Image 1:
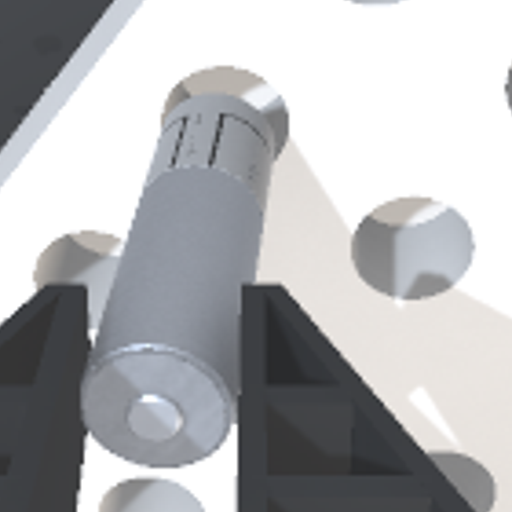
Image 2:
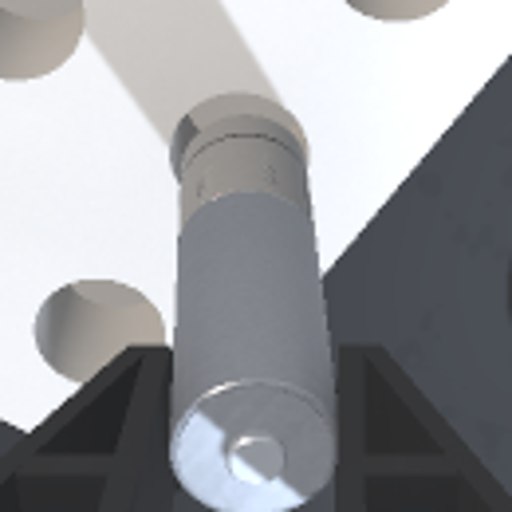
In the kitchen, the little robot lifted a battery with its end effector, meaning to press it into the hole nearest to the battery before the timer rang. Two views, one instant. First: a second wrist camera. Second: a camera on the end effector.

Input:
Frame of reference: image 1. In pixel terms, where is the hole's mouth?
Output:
(225, 124)
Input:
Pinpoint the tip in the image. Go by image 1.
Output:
(217, 143)
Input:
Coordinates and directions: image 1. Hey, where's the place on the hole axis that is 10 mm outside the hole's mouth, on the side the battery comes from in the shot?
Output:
(220, 163)
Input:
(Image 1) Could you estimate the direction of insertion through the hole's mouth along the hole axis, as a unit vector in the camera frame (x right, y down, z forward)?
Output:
[0.04, -0.46, 0.89]
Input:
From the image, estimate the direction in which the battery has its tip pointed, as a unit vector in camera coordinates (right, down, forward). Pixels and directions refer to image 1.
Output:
[0.09, -0.46, 0.88]
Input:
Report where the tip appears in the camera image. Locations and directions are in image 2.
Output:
(244, 169)
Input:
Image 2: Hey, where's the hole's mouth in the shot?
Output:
(239, 155)
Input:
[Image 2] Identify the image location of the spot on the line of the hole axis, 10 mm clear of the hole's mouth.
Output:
(236, 197)
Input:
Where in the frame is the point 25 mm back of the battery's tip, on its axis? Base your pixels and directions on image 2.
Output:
(249, 288)
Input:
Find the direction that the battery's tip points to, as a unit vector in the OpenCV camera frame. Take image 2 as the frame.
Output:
[-0.09, -0.46, 0.88]
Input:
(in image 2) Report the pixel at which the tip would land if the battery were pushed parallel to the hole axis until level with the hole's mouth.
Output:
(245, 152)
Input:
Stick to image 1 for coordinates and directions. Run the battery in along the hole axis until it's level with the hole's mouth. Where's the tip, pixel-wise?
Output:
(220, 126)
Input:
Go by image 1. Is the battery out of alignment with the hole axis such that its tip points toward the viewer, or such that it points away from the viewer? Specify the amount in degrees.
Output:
0°
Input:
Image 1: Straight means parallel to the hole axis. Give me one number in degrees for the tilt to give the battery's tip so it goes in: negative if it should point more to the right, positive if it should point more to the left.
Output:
+3°
